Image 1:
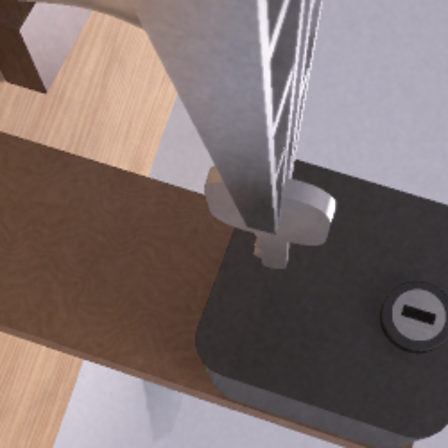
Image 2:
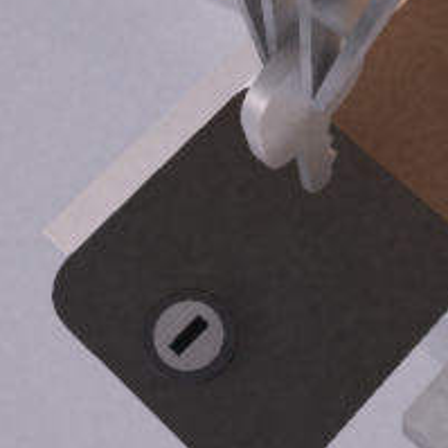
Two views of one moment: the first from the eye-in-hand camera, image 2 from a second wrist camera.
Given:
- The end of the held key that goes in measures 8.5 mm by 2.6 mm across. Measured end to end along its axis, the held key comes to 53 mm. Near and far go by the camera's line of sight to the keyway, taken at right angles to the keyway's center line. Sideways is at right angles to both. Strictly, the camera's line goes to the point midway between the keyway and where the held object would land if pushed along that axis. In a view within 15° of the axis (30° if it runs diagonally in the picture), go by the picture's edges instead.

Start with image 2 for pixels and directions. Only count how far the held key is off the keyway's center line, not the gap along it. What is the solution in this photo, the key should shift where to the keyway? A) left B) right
A
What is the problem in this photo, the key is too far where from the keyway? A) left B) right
B
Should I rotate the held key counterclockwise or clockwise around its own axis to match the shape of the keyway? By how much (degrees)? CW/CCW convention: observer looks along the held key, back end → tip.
Clockwise, 3 deg
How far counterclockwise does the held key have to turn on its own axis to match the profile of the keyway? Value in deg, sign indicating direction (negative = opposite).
-3
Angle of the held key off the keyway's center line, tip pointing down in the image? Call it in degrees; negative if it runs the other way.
3
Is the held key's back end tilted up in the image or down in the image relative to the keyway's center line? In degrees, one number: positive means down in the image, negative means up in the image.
-3
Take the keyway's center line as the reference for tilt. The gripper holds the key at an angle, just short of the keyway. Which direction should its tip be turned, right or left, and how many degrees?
Left, 5 degrees
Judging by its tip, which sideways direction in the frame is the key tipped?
Right
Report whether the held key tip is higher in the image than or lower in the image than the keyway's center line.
Higher
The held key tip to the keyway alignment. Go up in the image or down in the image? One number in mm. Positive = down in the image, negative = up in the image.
32
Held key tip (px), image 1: [271, 262]
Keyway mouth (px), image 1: [418, 314]
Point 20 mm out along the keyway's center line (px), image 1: [438, 291]
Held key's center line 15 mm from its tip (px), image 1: [270, 245]
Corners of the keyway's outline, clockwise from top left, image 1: [403, 304], [436, 314], [433, 325], [400, 315]
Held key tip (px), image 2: [321, 180]
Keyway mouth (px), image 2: [188, 335]
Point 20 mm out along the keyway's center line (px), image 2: [172, 321]
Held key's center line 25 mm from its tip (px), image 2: [313, 128]
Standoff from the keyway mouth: 7 mm
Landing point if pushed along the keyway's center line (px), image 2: [321, 190]
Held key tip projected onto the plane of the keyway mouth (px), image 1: [270, 272]
